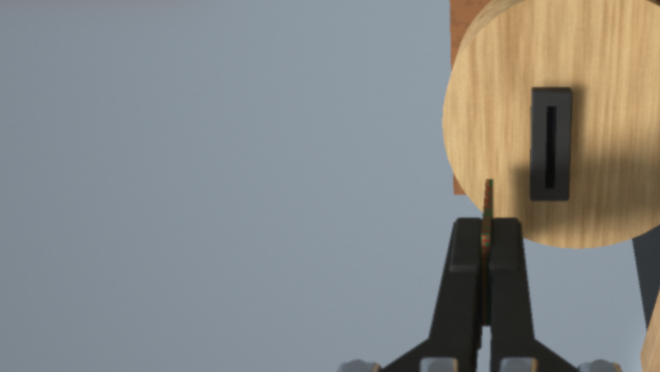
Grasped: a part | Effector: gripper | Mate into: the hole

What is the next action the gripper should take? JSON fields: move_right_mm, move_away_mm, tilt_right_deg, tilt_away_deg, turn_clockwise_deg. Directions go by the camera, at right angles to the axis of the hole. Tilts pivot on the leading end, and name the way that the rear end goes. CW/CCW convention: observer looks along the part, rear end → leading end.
{"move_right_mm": 17.7, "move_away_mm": -19.9, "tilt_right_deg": 0, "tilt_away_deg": 3, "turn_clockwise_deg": 0}
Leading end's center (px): (489, 218)
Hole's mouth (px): (550, 147)
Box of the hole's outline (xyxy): [545, 105, 556, 188]
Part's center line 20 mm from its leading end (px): (487, 255)
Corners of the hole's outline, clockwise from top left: (546, 105), (556, 105), (554, 188), (545, 188)
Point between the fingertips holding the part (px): (487, 257)
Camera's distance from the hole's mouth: 18.1 cm
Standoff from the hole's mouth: 2 mm
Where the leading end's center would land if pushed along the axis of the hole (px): (490, 214)
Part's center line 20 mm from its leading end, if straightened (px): (487, 259)
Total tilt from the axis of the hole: 3 degrees
